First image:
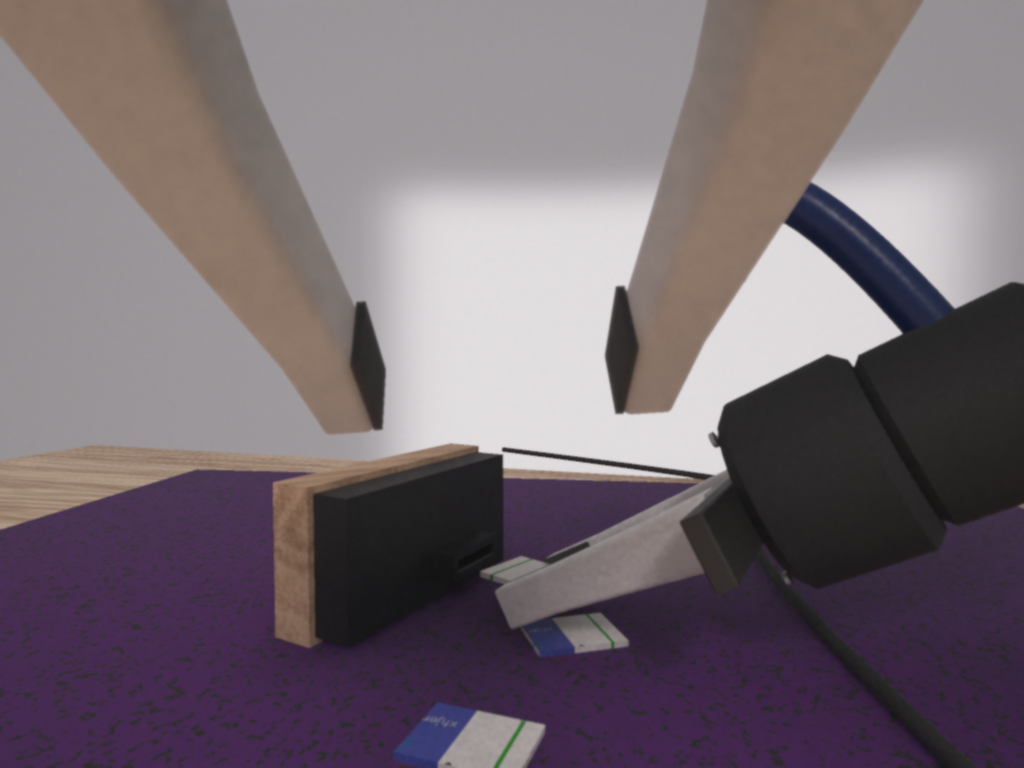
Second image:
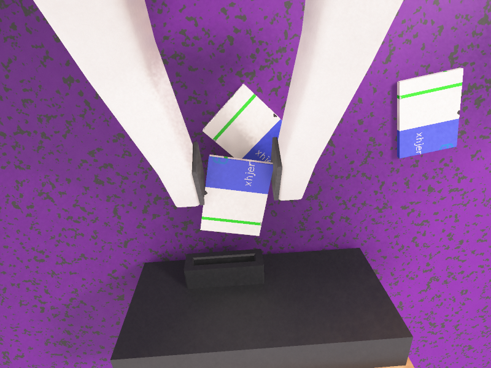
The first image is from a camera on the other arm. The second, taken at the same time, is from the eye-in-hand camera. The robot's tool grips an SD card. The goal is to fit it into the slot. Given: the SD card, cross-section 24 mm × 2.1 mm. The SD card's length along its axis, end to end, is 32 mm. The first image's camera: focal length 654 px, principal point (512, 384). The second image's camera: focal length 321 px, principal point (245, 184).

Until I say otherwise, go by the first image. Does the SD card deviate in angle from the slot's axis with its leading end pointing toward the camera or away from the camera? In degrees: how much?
away, 11°
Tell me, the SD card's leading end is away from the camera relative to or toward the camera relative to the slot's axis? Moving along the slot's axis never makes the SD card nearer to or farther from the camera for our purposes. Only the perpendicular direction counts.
toward
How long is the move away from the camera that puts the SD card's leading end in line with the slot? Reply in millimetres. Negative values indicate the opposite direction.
3.1
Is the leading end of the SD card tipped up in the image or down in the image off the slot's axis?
up
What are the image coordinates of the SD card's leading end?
(501, 565)
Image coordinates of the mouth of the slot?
(476, 556)
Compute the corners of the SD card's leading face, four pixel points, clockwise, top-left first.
(480, 571), (520, 556), (520, 561), (480, 576)
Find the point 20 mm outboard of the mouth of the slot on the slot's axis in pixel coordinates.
(519, 564)
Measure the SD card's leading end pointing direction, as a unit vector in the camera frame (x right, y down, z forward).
[-0.76, -0.04, 0.65]
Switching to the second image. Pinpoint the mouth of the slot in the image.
(224, 259)
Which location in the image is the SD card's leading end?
(230, 231)
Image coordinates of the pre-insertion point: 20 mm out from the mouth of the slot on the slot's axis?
(220, 219)
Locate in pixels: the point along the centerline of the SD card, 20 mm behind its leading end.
(237, 188)
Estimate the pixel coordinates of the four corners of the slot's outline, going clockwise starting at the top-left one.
(194, 258), (253, 254), (254, 260), (193, 264)
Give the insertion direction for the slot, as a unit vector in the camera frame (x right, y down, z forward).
[0.05, 0.90, 0.44]
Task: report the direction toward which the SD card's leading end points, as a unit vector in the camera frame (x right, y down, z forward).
[-0.15, 0.89, 0.42]
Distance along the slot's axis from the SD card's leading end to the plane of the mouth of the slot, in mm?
13.5 mm
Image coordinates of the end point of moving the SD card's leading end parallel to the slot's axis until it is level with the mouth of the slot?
(232, 258)
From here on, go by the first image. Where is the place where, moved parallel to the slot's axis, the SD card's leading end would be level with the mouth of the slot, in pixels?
(472, 560)
